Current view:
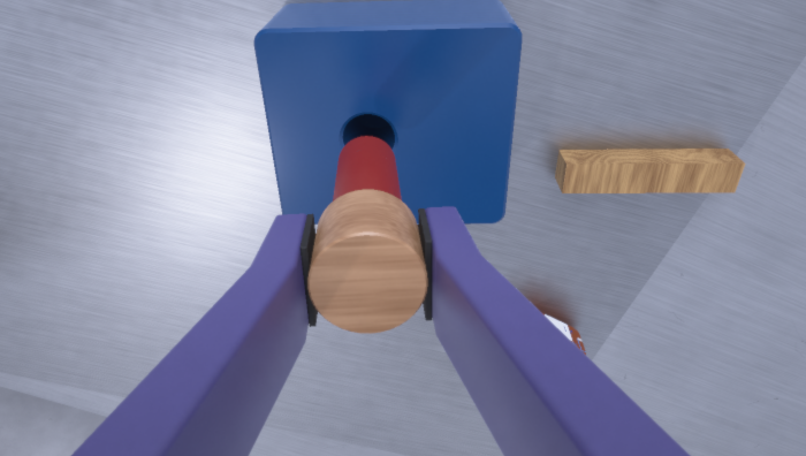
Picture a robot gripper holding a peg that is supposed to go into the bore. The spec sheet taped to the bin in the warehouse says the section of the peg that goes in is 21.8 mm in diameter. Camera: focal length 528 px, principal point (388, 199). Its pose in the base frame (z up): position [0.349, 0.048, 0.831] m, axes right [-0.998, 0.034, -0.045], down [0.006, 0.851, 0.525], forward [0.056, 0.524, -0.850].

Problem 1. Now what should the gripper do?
Tilt the peg's back end 3.4 degrees left and 8.3 degrees away from the camera, pivoting on its tip. Move the peg 1 mm left and 1 mm away from the camera. Then slide it straight in.

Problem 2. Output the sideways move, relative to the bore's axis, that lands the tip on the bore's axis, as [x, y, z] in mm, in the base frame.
[1.2, 1.1, 0.0]

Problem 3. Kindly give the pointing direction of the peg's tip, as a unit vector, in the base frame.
[0.09, 0.13, -0.99]

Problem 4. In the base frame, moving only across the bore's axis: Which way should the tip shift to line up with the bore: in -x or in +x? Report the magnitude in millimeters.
+x, 1 mm

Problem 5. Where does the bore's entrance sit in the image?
(368, 139)

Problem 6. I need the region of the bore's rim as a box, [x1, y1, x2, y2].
[342, 115, 394, 163]

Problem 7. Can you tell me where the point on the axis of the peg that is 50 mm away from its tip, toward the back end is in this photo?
(367, 223)

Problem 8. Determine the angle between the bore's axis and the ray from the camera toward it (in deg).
25.7 degrees

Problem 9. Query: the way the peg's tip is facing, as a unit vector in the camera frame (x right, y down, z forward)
[-0.04, -0.41, 0.91]

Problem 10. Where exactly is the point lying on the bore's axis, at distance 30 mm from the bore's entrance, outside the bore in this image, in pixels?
(362, 174)

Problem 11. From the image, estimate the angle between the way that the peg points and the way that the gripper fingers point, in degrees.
0.0 degrees

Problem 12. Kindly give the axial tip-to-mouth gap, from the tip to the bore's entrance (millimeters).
23 mm

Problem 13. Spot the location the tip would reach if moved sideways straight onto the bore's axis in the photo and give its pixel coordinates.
(363, 166)

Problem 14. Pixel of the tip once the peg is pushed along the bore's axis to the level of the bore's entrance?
(371, 137)

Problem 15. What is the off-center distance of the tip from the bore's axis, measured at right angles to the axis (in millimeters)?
2 mm
